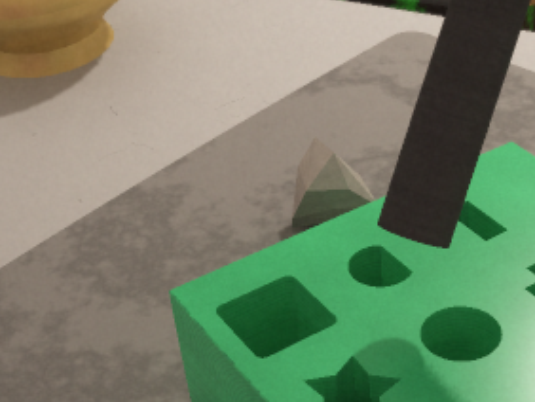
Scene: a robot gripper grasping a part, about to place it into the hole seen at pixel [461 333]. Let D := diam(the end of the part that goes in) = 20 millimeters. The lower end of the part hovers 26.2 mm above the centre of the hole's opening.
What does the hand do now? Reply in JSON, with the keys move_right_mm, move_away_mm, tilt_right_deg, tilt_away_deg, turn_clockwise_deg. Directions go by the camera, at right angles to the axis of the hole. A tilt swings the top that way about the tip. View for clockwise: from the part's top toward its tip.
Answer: {"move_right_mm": 12.8, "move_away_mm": -9.3, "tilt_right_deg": -18, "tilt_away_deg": -30, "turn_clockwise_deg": 0}
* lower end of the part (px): [413, 235]
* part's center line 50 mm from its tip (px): [472, 54]
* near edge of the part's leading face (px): [418, 242]
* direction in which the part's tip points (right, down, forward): [-0.31, 0.95, 0.05]
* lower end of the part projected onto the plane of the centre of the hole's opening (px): [414, 310]
